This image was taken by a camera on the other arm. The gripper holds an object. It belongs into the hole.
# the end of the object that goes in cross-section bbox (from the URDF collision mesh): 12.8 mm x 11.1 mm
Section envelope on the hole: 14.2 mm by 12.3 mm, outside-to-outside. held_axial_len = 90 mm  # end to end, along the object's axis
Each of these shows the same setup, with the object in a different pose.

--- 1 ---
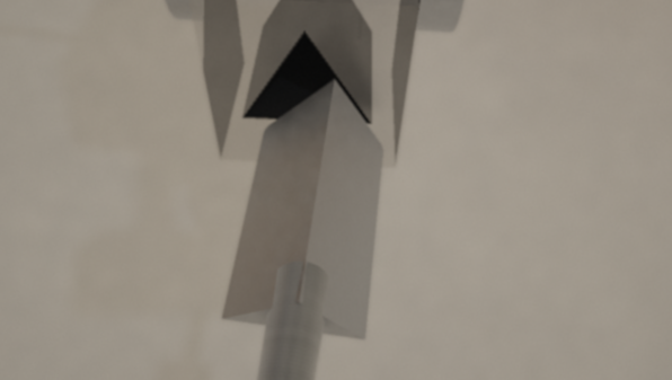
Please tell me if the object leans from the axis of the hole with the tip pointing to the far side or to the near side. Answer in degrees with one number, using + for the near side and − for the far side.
14
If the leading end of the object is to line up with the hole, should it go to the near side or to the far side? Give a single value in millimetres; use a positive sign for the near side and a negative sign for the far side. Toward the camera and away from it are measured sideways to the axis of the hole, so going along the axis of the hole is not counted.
0.2
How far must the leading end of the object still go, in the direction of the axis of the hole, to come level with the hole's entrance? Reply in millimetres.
3.1 mm

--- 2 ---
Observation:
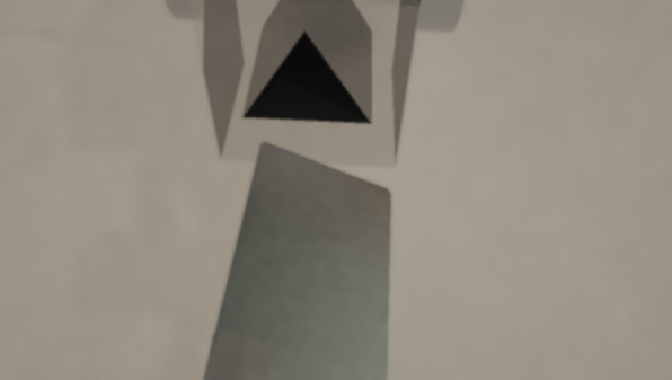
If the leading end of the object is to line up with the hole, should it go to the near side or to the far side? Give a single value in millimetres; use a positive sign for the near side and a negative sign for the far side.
1.5
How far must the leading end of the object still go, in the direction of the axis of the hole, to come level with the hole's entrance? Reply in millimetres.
10.6 mm

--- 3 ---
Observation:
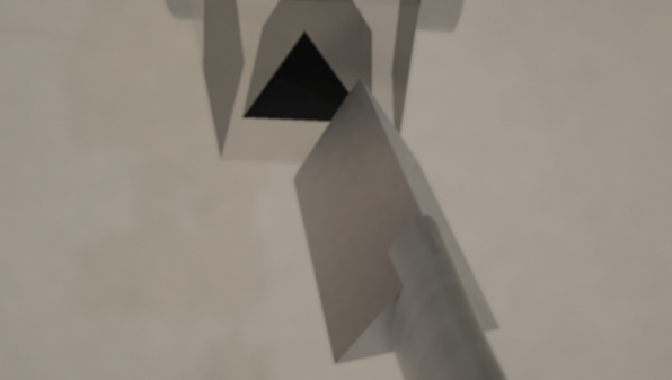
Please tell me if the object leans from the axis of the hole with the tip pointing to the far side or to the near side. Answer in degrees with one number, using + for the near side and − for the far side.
-9
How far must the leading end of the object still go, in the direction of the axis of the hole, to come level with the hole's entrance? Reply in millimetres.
6.0 mm

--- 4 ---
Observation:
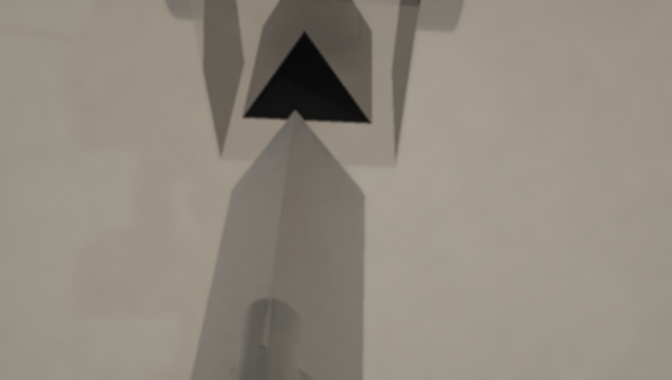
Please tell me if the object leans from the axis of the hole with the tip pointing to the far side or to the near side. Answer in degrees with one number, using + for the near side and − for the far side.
0
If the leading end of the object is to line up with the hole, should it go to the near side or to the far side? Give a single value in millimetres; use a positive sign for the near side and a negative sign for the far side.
0.0
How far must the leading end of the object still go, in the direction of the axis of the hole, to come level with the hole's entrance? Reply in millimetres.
9.4 mm

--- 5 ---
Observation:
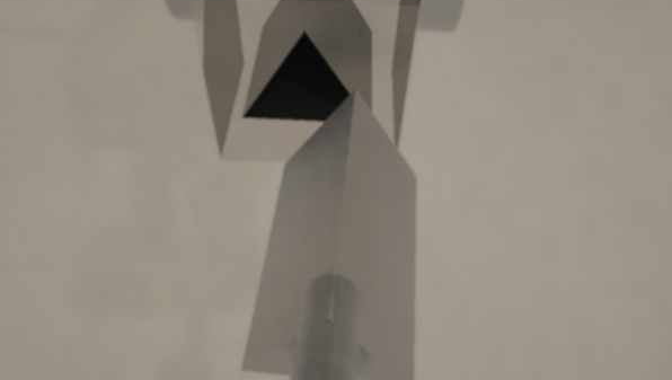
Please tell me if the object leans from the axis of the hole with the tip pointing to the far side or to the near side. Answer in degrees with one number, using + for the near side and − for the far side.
2
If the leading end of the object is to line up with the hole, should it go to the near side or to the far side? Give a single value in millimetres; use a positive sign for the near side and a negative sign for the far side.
-1.7
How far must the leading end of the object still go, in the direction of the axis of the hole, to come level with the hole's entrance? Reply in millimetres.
7.8 mm

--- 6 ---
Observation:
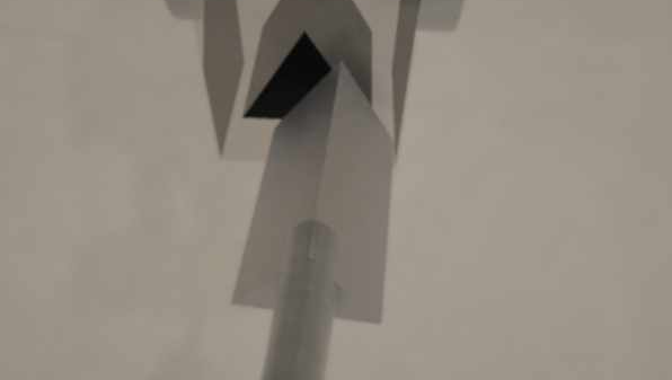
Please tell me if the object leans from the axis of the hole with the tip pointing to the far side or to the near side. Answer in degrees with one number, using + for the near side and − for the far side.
5
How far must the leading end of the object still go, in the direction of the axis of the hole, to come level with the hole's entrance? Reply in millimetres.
2.0 mm
